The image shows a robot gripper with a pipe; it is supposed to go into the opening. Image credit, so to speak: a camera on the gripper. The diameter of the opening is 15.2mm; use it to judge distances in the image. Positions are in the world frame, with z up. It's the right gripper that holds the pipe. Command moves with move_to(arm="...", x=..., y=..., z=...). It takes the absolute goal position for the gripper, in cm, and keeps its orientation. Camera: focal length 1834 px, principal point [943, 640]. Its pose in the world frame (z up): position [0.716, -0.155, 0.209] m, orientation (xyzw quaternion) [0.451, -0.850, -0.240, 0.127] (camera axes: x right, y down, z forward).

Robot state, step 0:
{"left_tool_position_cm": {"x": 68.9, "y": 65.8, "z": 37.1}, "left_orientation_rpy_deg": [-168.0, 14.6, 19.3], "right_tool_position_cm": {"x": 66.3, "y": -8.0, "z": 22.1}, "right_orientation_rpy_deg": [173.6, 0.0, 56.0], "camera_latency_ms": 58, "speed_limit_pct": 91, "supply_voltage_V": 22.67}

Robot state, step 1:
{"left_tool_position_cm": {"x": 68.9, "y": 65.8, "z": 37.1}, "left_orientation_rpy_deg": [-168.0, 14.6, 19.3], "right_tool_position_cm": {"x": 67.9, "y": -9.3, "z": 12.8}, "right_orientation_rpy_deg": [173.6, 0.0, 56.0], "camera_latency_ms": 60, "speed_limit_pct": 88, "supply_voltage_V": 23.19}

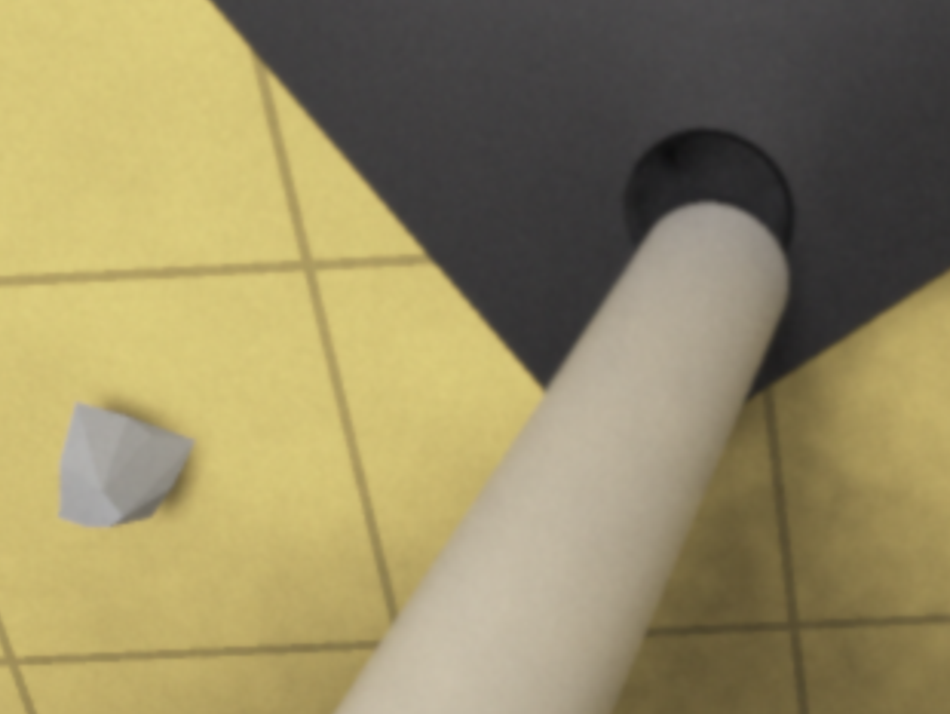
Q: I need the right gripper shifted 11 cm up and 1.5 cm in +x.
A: move_to(arm="right", x=69.4, y=-9.3, z=23.8)
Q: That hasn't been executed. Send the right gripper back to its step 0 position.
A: move_to(arm="right", x=66.3, y=-8.0, z=22.1)
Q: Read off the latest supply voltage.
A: 23.19 V
